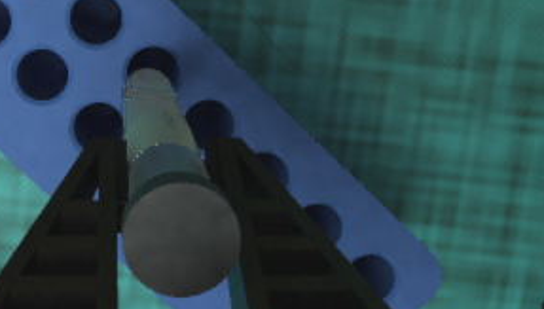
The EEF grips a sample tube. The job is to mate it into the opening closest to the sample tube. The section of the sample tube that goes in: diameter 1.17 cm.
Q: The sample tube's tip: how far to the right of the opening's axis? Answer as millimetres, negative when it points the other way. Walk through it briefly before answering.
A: Tip at (147, 93), opening at (153, 73)
Gap along the axis ≈ 7.4 mm
Pushed straight in, it lands at (145, 88)
Its miss has a component of 7.1 px left
Scale that way ≈ 4.28 px/mm
Offset = 7.1 / 4.28 = 1.7 mm
Answer: -1.7

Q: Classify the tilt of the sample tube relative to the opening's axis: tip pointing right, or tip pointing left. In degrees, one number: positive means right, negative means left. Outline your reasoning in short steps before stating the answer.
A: Tip at (147, 93)
50 mm back along its center line: (157, 139)
If it were straight, that would be at (158, 139)
The difference has a component of 0.9 px left
At about 5.67 px/mm, that's 0.9 / 5.67 = 0.2 mm
Its tail end leans asin(0.2 / 50) = 0° that way
Answer: 0

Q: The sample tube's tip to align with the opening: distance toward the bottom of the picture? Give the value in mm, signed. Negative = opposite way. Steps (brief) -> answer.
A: Tip at (147, 93), opening at (153, 73)
Gap along the axis ≈ 7.4 mm
Pushed straight in, it lands at (145, 88)
Its miss has a component of 15.3 px toward the bottom of the picture
Scale that way ≈ 4.23 px/mm
Offset = 15.3 / 4.23 = 3.6 mm
Answer: -3.6

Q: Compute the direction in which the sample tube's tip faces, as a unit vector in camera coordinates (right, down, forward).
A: [0.00, -0.15, 0.99]

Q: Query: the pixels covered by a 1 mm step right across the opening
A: 4.3
